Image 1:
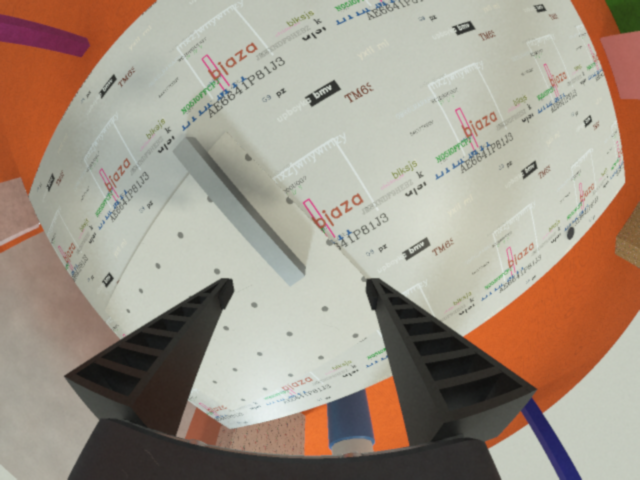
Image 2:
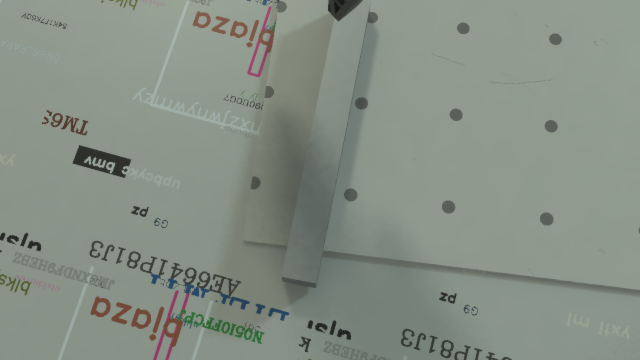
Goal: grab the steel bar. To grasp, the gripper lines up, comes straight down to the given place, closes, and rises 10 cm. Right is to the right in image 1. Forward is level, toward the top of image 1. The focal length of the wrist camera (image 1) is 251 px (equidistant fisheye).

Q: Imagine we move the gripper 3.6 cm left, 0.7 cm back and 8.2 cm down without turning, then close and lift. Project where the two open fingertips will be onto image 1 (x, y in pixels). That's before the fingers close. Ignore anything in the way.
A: (223, 245) and (305, 245)

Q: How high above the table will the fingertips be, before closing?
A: 2.5 cm

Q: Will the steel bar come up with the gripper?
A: No.

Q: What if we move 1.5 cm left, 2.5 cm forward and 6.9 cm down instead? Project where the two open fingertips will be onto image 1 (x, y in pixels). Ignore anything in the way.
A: (237, 214) and (332, 212)

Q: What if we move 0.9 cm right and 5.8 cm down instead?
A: (266, 247) and (363, 246)
